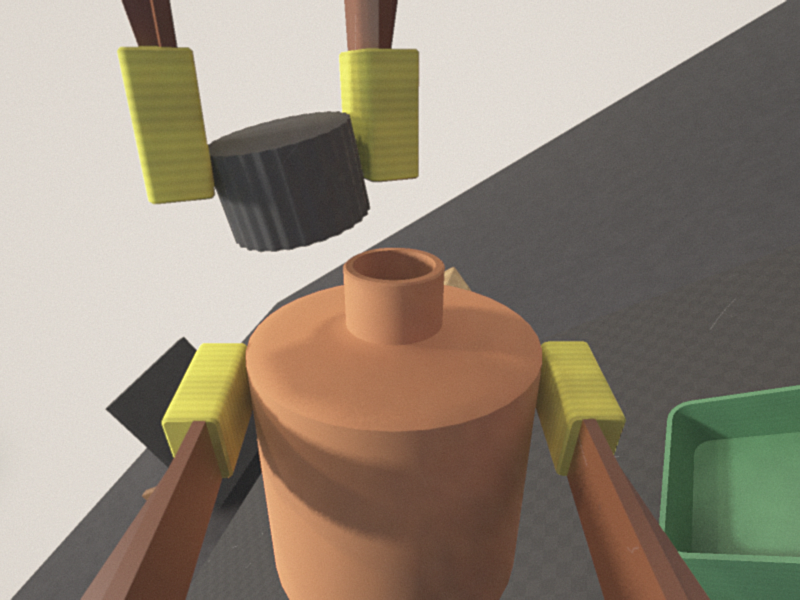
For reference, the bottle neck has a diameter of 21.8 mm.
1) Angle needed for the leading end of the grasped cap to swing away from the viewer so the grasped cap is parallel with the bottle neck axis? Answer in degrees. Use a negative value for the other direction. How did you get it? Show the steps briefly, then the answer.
Leading end at [303, 220]
10 mm back along its center line: [289, 172]
If it were straight, that would be at [299, 170]
The difference has a component of 0.9 px toward the viewer
At about 1.12 px/mm, that's 0.9 / 1.12 = 0.8 mm
Its back end leans asin(0.8 / 10) = 5° that way, so its leading end points away from the viewer
Answer: -5
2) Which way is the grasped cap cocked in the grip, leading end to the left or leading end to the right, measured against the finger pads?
right
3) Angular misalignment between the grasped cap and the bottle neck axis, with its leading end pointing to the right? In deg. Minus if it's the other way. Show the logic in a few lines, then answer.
Leading end at [303, 220]
10 mm back along its center line: [289, 172]
If it were straight, that would be at [299, 170]
The difference has a component of 10.0 px to the left
At about 5.21 px/mm, that's 10.0 / 5.21 = 1.9 mm
Its back end leans asin(1.9 / 10) = 11° that way, so its leading end points to the right
Answer: 11
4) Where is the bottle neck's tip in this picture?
[394, 264]
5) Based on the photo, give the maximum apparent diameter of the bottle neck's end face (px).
97 px
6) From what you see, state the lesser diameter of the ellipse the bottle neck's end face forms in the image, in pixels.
35 px
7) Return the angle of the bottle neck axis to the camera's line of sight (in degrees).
69°
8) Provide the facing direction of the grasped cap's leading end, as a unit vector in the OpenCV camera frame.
[0.18, 0.84, 0.51]
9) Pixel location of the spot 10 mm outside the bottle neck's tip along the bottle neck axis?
[394, 218]
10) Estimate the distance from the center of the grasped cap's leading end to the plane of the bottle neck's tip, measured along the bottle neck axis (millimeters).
10.1 mm
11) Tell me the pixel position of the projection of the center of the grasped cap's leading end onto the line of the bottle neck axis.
[394, 218]
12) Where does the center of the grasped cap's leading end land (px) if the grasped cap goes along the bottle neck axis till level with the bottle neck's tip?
[307, 266]
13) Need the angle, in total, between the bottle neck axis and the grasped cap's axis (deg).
12°
